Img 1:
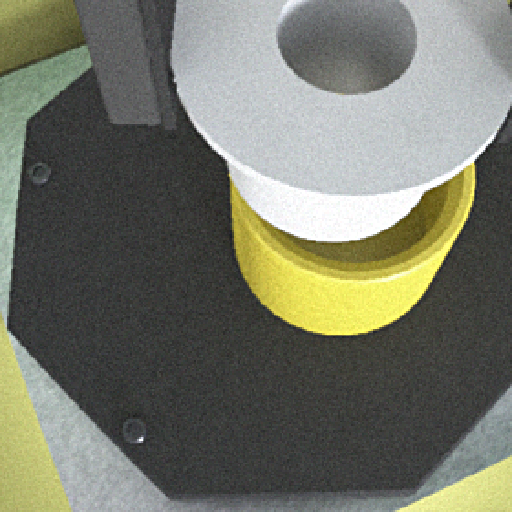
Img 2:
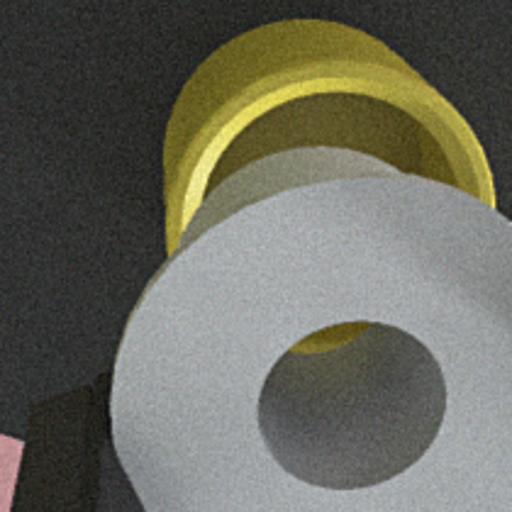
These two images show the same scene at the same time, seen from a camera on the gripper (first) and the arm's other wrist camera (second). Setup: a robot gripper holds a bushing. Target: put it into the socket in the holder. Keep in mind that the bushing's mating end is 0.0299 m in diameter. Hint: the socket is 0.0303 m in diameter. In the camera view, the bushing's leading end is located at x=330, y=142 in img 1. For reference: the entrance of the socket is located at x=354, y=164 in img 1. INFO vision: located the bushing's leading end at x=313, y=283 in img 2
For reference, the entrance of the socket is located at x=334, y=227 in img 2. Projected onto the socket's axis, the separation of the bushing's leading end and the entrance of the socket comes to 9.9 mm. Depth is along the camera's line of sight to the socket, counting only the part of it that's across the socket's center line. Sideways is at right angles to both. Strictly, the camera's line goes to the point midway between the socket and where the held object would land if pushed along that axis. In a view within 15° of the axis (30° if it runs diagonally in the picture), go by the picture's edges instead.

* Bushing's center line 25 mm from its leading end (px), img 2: x=347, y=392
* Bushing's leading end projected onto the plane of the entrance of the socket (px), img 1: x=325, y=171
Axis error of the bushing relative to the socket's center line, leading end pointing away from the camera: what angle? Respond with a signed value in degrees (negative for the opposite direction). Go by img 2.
-0.5
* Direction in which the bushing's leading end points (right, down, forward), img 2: [0.04, -0.23, 0.97]
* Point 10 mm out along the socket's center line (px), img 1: x=361, y=134
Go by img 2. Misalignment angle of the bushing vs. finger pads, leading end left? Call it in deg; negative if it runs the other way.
-0.4
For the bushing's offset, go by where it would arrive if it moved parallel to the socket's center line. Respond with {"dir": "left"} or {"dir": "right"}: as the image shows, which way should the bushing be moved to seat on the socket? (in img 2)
{"dir": "right"}
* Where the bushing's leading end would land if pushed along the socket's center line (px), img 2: x=302, y=252
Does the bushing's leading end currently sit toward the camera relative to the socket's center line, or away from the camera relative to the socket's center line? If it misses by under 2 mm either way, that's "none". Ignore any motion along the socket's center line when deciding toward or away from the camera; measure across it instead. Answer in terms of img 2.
none
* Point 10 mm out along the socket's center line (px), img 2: x=347, y=258
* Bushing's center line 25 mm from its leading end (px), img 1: x=345, y=47
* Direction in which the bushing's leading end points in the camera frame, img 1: [-0.05, 0.32, 0.95]
